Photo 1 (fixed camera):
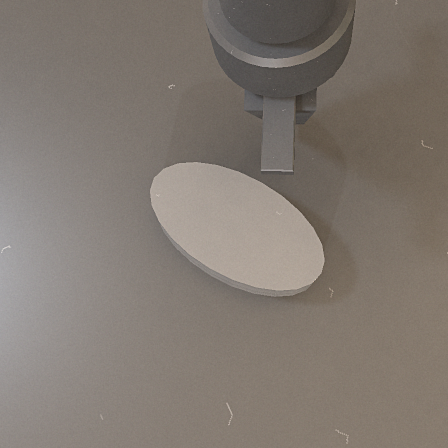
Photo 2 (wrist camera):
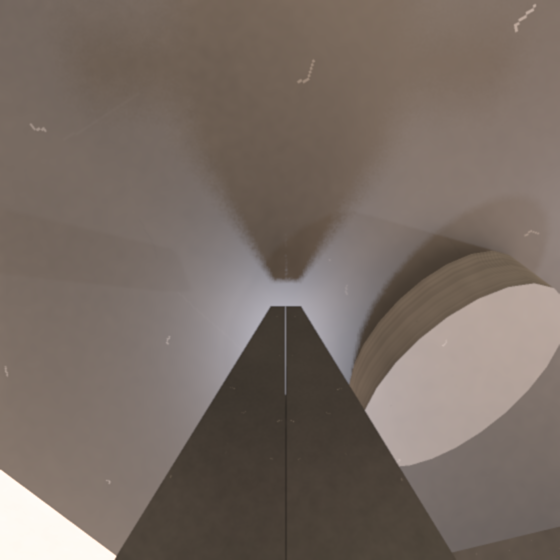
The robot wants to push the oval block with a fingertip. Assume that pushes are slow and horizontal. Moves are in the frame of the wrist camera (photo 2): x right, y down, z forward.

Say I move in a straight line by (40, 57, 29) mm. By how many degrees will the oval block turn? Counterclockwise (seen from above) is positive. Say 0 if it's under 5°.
20

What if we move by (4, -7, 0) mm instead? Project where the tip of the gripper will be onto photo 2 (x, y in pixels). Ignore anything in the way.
(297, 302)

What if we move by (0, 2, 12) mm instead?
(284, 325)

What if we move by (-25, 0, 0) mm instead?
(220, 322)

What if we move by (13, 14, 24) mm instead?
(313, 347)
